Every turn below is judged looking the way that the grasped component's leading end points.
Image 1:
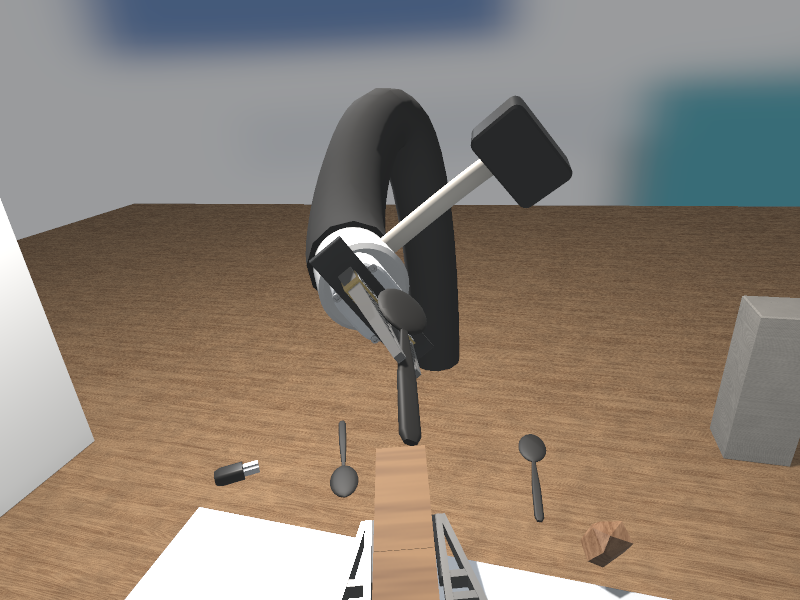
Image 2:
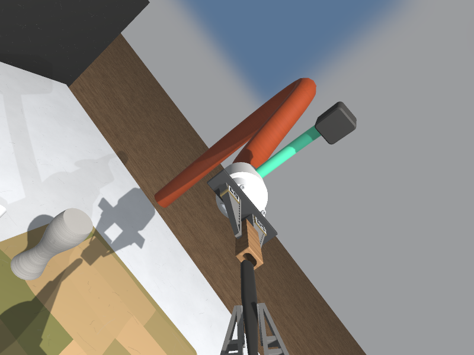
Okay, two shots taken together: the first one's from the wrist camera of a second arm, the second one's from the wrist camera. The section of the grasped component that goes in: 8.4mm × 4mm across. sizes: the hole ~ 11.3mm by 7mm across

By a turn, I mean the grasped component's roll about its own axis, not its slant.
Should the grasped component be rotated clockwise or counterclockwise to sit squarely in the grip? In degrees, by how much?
Counterclockwise, 26°
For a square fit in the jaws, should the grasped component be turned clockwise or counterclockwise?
Counterclockwise
